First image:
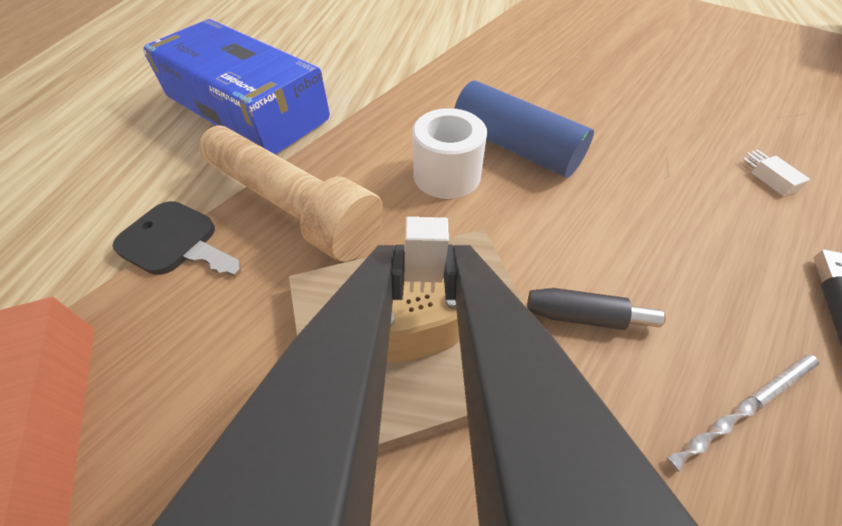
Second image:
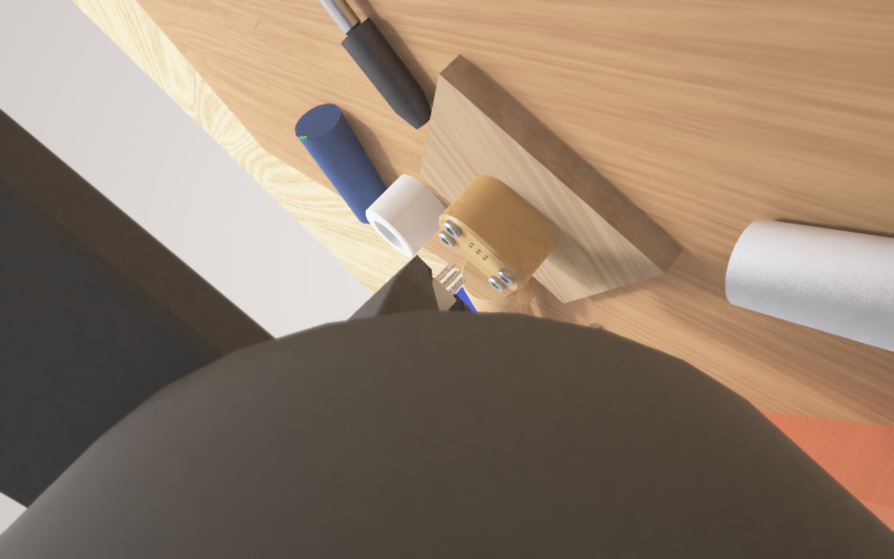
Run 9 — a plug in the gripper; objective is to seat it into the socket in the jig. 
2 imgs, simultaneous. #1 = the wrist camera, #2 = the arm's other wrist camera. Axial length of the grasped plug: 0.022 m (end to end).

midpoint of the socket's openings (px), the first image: [419, 303]
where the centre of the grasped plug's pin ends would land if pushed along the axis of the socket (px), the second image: [477, 250]
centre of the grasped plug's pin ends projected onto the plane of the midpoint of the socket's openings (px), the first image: [422, 303]
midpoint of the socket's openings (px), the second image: [478, 252]
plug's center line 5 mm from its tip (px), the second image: [445, 284]

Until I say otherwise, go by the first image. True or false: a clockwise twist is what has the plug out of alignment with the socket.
True
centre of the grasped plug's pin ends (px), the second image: [458, 271]
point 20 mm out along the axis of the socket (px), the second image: [430, 306]

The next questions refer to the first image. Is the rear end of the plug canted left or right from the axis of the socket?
right

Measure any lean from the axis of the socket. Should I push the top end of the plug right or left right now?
Left
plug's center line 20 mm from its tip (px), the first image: [426, 235]
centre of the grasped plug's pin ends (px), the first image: [421, 286]
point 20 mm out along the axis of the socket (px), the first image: [418, 255]

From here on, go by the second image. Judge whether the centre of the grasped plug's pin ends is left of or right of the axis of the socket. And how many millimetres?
left, 1 mm
